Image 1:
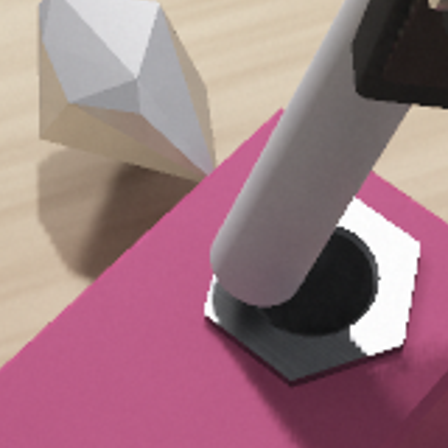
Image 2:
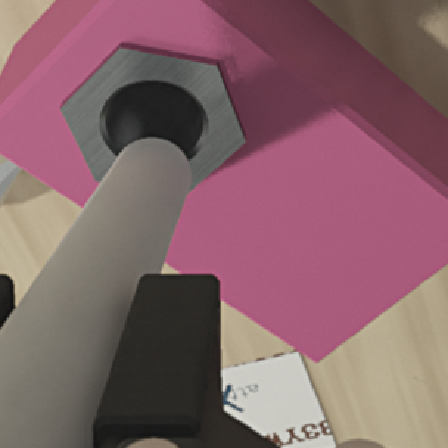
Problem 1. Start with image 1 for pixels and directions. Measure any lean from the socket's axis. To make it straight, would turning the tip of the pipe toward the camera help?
No
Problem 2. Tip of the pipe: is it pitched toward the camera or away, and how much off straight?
Toward, 2°
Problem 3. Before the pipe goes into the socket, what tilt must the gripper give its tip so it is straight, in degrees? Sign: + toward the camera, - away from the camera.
-2°
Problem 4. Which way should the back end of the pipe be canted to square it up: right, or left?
It should be canted left.
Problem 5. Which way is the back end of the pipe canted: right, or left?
It's canted right.
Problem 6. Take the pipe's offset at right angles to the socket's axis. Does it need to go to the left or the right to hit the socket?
right
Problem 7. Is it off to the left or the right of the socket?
left
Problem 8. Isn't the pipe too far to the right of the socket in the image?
No
